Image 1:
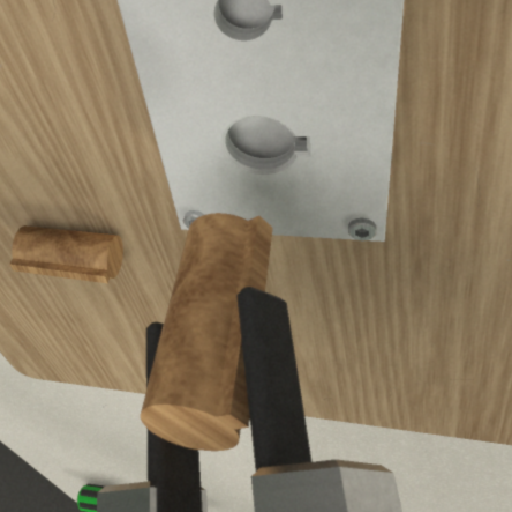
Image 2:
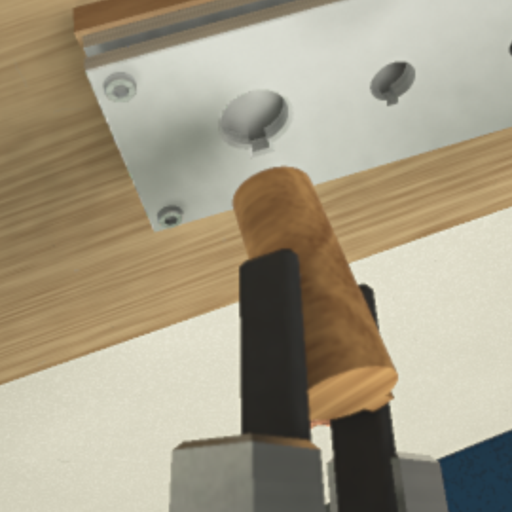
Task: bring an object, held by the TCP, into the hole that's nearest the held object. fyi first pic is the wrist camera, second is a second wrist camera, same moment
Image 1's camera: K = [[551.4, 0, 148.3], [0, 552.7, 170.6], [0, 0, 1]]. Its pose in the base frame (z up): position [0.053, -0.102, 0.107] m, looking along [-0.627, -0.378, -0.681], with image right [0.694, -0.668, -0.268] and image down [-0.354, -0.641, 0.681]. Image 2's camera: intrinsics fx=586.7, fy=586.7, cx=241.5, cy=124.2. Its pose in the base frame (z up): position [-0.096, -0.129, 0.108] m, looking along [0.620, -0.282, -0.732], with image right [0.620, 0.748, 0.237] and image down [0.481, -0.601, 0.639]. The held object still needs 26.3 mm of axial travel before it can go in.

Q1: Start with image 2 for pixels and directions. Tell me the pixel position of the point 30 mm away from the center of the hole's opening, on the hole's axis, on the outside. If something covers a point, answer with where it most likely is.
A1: (295, 217)

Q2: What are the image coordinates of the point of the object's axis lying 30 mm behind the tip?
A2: (324, 335)

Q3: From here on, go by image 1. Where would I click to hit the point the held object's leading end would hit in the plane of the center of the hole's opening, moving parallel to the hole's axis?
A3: (244, 156)

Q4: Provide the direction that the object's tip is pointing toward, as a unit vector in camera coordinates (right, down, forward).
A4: [0.25, -0.68, 0.69]

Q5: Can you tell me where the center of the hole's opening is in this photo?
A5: (259, 146)

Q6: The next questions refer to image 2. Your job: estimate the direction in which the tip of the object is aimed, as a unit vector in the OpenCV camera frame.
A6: [-0.24, -0.65, 0.72]

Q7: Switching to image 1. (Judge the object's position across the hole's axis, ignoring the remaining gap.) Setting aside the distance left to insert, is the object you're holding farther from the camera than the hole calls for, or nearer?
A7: Farther

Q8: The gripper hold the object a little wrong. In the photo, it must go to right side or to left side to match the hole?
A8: Right side

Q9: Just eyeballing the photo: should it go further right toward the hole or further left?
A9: It should go further right.

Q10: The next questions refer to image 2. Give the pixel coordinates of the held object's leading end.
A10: (272, 195)

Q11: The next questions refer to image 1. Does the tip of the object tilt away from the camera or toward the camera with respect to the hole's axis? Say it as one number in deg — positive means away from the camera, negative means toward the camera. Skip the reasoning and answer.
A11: 0

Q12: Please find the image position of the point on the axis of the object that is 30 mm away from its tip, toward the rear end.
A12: (199, 372)

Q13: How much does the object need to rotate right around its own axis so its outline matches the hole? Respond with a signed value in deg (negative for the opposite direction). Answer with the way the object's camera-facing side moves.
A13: 34

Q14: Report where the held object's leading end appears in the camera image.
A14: (225, 239)

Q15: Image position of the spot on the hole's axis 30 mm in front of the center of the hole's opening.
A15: (239, 244)

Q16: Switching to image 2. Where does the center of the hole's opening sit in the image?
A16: (256, 120)

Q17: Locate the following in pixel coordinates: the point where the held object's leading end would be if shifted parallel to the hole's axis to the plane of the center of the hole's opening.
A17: (240, 112)
